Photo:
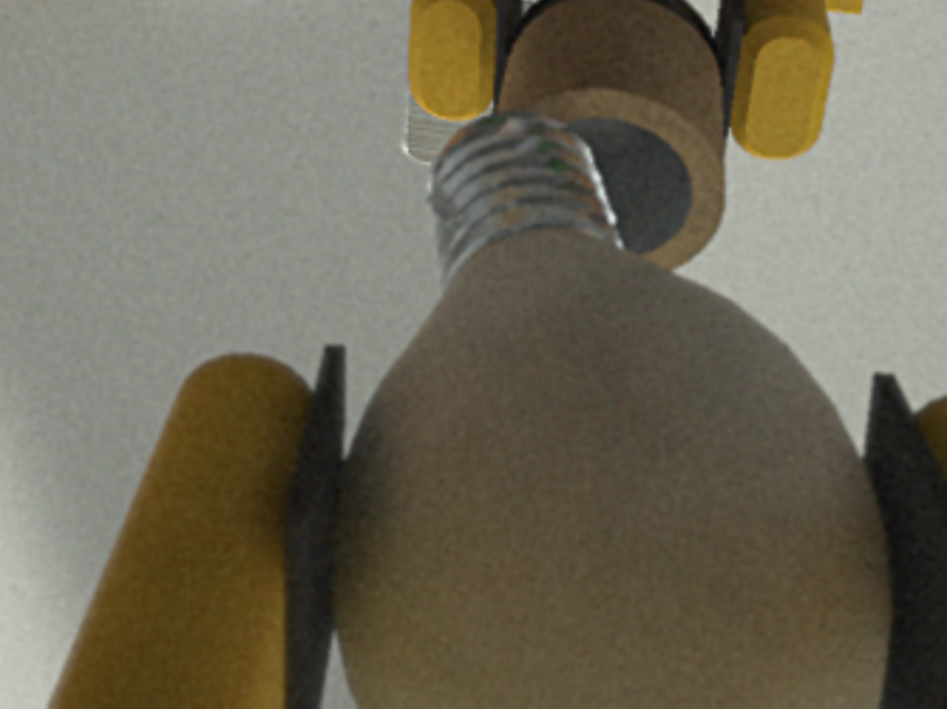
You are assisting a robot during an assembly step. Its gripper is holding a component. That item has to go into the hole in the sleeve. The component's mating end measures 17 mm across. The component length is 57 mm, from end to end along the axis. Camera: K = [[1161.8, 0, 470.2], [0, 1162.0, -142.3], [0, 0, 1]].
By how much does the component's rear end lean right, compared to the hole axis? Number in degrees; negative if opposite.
17
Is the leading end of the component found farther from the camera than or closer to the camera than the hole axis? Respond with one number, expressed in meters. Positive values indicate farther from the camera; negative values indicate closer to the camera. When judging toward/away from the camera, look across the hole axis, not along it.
-0.0019
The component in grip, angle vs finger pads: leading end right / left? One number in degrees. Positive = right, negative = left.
-10
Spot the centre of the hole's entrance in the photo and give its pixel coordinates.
[602, 190]
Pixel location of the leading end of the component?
[508, 174]
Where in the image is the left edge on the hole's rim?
[515, 174]
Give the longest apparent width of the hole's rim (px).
179
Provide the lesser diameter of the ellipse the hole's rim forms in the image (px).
140
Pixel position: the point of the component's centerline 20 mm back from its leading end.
[548, 332]
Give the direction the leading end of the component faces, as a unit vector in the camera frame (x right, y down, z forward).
[-0.14, -0.42, 0.90]
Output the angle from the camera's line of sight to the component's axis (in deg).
41
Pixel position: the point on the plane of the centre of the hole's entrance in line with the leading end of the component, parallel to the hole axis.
[511, 159]
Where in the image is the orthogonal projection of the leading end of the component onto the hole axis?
[601, 206]
